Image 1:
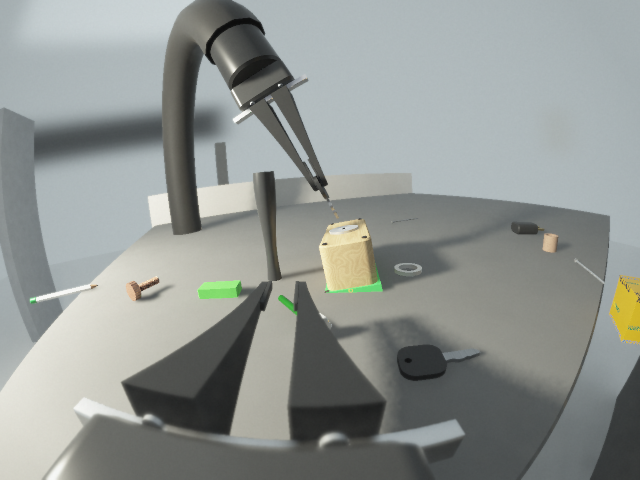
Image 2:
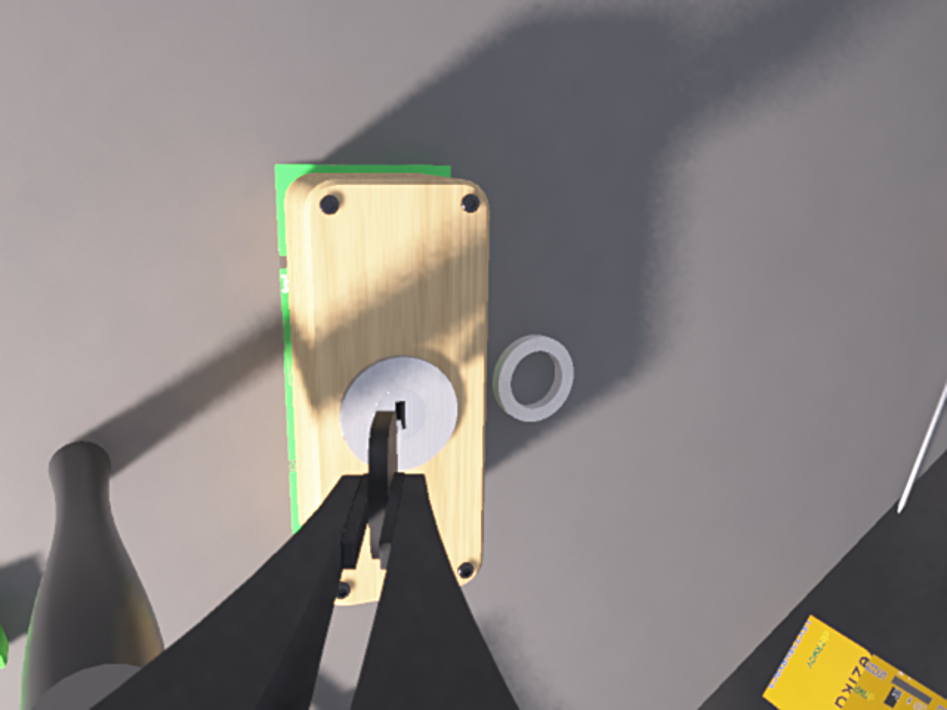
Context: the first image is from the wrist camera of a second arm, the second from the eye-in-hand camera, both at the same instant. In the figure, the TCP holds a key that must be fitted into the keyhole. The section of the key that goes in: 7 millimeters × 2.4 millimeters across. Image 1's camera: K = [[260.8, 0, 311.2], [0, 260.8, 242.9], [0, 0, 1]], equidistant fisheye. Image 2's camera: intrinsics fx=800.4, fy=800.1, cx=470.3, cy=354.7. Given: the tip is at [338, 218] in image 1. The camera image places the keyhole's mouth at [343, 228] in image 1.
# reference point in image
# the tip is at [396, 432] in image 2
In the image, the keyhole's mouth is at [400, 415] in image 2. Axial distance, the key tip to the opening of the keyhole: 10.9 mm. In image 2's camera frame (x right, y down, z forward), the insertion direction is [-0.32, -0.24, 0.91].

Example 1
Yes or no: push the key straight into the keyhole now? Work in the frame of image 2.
No. Tilt the key's tail end 17° to the right and 5° toward the bottom of the picture, pivoting on its tip. Shift the key 3.6 mm to the right. Then slide it straight in.
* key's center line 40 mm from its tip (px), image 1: [318, 182]
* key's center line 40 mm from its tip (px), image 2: [381, 493]
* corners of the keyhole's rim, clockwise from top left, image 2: [394, 401], [405, 400], [405, 429], [395, 430]
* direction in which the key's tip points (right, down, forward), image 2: [-0.03, -0.18, 0.98]
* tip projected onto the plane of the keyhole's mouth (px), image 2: [385, 417]
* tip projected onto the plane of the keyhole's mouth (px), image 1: [340, 229]
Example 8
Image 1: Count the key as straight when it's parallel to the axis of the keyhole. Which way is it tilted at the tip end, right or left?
right
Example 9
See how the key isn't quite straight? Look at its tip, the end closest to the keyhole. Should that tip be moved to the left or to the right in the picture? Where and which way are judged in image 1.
Left
